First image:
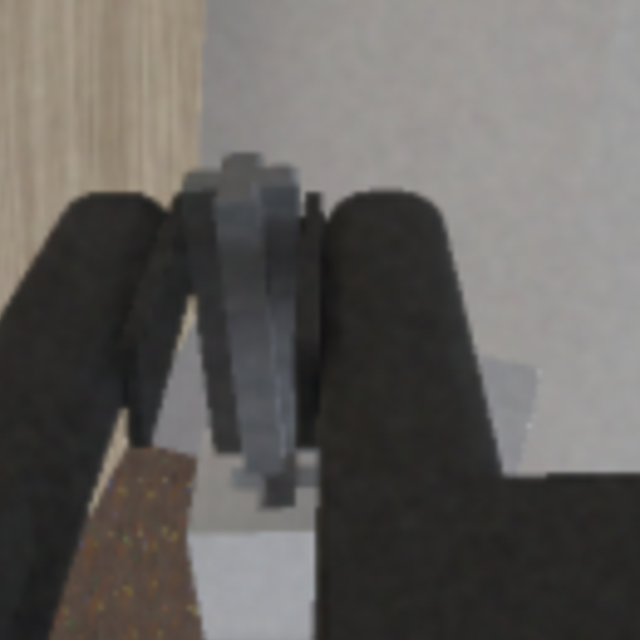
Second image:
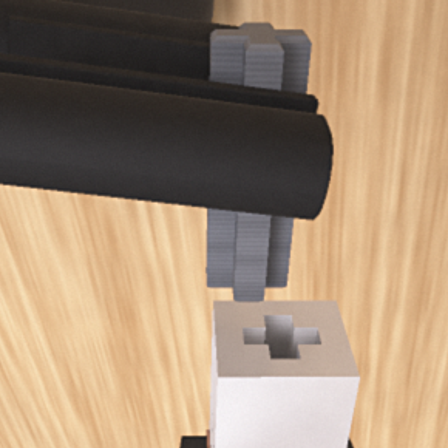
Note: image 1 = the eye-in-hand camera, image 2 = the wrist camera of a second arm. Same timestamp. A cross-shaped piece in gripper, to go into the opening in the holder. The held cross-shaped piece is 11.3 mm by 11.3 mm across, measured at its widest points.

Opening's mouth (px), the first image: (278, 477)
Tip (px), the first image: (266, 446)
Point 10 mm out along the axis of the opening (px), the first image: (271, 409)
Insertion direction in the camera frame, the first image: [0.05, 0.87, 0.48]
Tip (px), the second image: (245, 282)
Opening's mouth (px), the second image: (281, 336)
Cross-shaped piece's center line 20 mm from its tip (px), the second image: (253, 145)
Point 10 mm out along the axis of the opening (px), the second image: (287, 278)
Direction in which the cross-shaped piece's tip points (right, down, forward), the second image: [-0.01, 0.78, 0.62]
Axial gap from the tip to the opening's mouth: 0.9 cm
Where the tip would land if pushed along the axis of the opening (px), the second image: (242, 335)
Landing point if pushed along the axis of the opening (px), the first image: (273, 509)
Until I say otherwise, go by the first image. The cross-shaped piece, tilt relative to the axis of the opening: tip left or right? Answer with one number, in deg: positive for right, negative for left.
0.0
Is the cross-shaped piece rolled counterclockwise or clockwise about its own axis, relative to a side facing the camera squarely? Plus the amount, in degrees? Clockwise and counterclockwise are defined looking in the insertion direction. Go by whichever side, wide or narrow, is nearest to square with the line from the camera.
6.1° clockwise
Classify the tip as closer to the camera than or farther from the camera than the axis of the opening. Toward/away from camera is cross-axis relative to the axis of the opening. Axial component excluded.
Closer
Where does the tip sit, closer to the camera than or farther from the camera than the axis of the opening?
Closer
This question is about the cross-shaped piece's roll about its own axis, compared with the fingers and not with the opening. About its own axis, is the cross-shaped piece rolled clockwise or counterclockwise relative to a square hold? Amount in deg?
0.2° counterclockwise
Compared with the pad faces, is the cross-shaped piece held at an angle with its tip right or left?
Right
